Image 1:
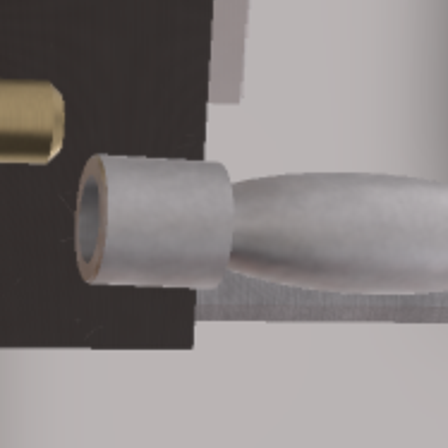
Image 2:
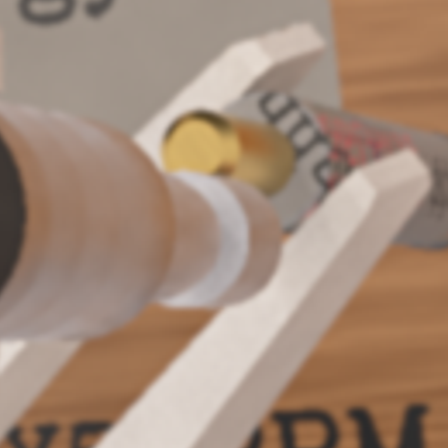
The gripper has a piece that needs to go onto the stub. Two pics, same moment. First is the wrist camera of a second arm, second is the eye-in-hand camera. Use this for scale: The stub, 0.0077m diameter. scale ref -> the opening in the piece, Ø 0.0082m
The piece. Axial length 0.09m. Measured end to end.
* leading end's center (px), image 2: (221, 242)

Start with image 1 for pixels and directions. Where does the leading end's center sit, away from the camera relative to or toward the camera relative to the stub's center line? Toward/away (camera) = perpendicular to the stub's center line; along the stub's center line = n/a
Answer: toward
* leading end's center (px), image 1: (89, 218)

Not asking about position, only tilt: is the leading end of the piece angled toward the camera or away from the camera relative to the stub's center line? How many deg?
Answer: toward, 2.0 deg
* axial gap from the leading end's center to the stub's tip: 3 mm
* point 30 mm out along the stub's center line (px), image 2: (74, 128)
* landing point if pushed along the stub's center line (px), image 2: (230, 243)

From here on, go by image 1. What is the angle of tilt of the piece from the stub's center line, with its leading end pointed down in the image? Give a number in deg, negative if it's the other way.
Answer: -1.8
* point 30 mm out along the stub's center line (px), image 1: (366, 132)

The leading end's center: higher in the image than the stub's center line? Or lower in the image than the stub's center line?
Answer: lower
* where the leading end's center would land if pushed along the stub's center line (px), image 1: (62, 218)
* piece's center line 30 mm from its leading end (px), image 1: (394, 235)
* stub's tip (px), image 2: (195, 149)
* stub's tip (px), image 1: (58, 122)
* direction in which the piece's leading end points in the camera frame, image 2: [0.20, -0.03, 0.98]
